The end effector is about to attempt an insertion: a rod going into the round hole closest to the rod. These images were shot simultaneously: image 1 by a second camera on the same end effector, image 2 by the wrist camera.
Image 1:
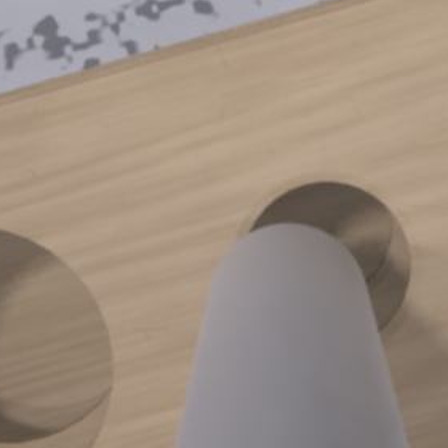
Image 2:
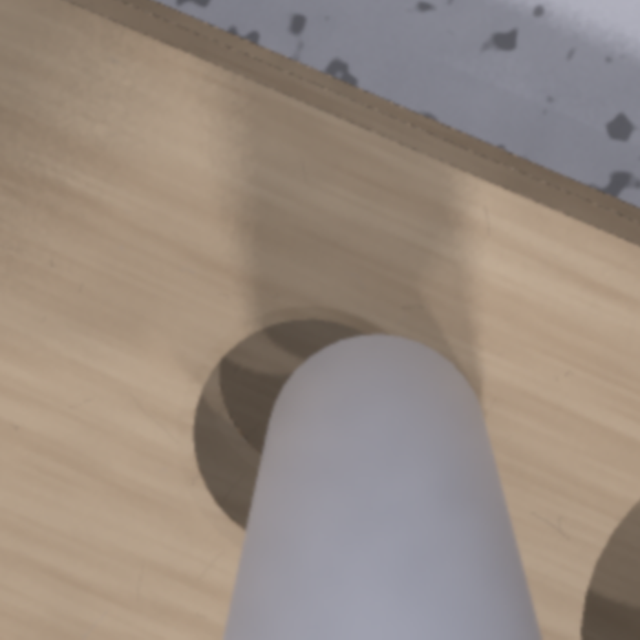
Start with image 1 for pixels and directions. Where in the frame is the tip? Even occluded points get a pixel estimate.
(288, 302)
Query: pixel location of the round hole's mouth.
(326, 267)
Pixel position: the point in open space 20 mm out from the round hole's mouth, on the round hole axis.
(334, 308)
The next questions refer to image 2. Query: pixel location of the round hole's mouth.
(308, 437)
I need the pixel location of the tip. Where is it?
(377, 444)
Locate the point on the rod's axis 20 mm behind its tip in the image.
(378, 510)
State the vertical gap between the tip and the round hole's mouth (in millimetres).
1.9 mm
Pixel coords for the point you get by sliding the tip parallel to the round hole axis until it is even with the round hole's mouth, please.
(377, 438)
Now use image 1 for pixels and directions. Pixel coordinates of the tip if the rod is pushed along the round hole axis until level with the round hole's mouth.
(288, 298)
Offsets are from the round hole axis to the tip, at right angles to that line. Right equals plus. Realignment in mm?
7.8 mm
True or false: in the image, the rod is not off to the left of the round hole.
False
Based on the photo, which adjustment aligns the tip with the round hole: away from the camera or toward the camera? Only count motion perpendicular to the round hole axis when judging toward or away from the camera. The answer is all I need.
Toward
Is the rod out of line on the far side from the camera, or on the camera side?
On the far side from the camera, 4.8 mm.
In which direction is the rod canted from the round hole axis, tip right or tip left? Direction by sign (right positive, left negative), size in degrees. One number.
0.9
